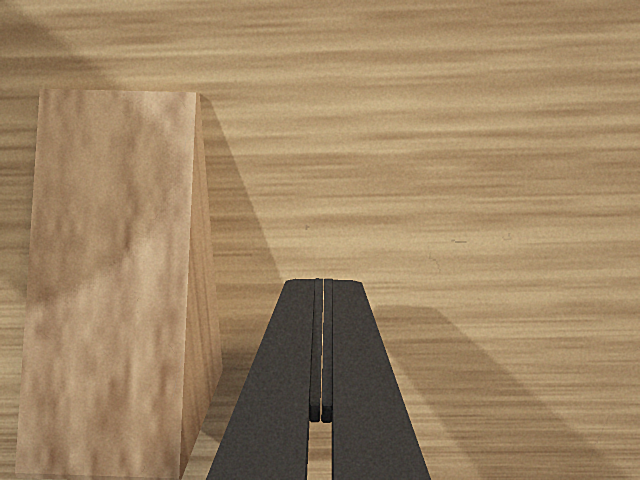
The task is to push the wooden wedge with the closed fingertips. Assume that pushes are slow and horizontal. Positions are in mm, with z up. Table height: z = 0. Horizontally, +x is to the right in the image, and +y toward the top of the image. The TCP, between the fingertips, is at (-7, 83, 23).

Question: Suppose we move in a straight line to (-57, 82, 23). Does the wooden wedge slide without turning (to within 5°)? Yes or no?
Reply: No
